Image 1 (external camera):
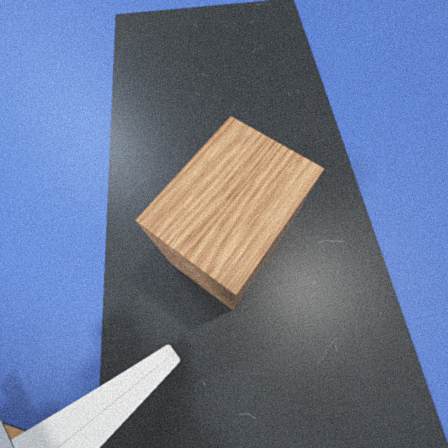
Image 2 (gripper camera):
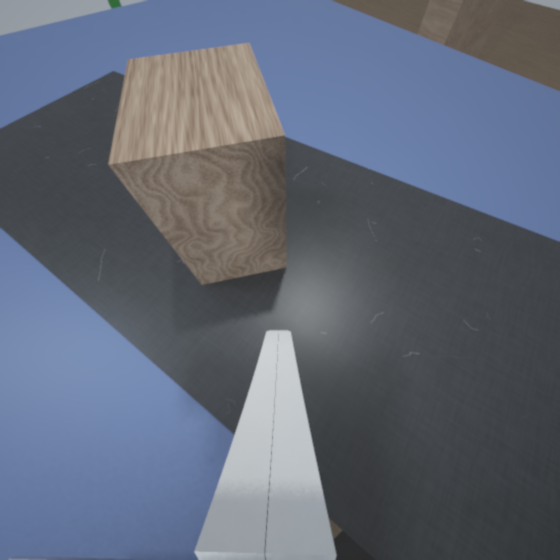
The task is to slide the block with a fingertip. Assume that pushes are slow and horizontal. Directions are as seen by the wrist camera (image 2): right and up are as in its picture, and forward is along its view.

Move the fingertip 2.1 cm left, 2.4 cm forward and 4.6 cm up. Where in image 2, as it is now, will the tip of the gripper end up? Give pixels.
(247, 255)

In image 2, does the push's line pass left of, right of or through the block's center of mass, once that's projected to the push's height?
Through it

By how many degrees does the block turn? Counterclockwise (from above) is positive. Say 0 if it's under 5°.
0

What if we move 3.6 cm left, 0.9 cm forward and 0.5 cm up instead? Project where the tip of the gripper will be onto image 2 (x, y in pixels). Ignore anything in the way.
(219, 320)
